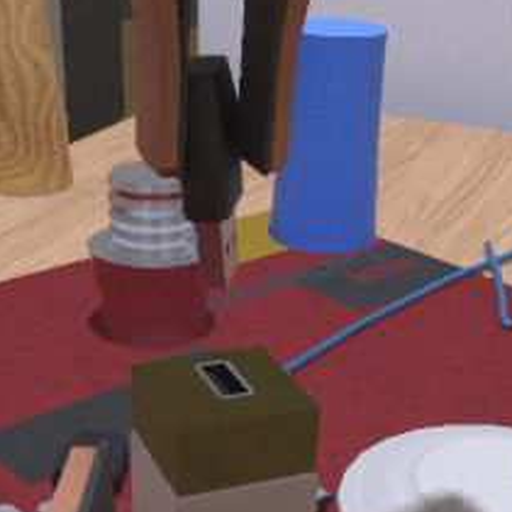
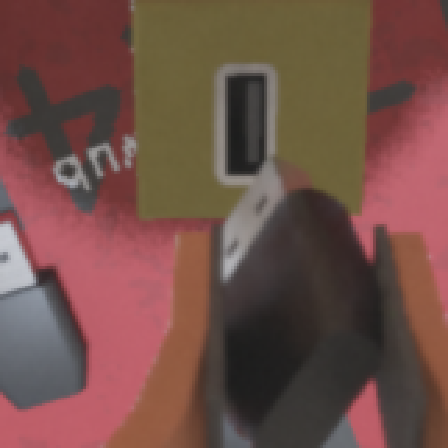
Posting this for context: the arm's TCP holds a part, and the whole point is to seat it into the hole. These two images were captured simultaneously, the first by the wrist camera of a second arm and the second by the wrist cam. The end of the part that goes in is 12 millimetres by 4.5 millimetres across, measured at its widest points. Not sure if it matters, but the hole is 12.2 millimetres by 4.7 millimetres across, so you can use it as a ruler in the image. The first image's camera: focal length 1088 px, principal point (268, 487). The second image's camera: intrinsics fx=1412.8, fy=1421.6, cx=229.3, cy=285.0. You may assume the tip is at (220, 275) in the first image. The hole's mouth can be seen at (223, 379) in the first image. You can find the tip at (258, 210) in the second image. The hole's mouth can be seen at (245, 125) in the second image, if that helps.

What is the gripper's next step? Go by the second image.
Tilt the part's rear end 4.7° left and 2.2° to the near side, pivoting on its tip. Twist it 31.5° counterclockwise, as seen from its rear end. Move the part 2 mm to the near side. Then guide it straight in.
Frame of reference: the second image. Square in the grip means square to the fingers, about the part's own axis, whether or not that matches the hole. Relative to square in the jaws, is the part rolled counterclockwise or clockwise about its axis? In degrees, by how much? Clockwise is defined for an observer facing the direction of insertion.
clockwise, 31.6°
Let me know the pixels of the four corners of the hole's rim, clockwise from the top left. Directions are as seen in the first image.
(199, 366), (224, 362), (249, 392), (223, 396)
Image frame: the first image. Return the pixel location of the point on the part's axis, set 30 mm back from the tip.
(205, 91)
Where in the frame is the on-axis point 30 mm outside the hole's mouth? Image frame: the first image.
(226, 213)
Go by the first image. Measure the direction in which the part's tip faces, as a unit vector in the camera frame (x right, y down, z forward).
[0.05, 0.84, 0.54]
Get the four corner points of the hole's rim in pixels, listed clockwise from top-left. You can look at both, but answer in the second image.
(224, 73), (267, 72), (266, 175), (224, 176)
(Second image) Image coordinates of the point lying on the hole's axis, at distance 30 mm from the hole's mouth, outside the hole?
(260, 245)
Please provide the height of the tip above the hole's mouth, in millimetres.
19 mm
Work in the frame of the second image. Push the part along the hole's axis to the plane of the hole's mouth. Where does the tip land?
(249, 139)
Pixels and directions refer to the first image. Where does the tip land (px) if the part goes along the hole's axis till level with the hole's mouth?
(218, 375)
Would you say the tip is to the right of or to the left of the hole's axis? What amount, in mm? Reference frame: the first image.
left, 1 mm
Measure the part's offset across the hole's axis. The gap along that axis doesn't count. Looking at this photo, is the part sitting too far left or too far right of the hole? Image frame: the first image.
It's sitting too far left.
